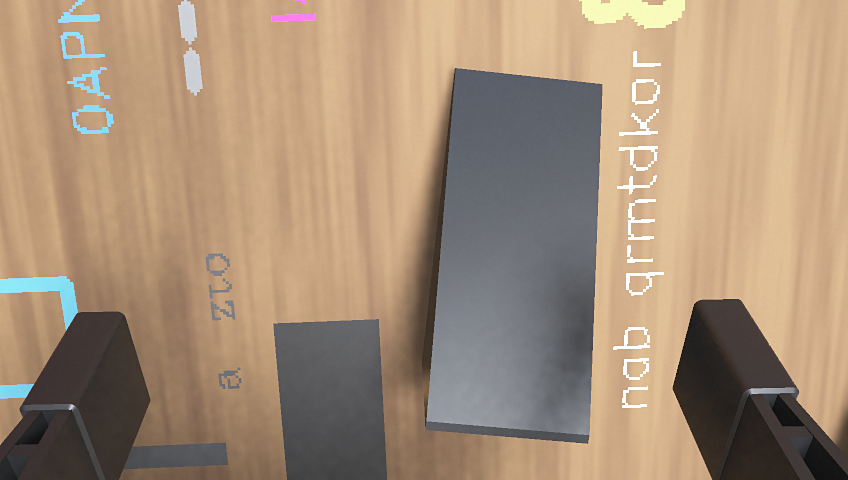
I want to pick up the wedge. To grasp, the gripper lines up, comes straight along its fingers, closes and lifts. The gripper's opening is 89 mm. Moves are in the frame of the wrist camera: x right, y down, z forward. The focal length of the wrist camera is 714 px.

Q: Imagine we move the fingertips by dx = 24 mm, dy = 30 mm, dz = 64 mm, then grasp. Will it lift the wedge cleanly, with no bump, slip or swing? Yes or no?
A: No

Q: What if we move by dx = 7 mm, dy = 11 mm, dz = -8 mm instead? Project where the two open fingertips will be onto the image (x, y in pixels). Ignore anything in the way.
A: (163, 440) and (746, 426)

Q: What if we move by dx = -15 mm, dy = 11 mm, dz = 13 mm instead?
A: (86, 407) and (575, 396)
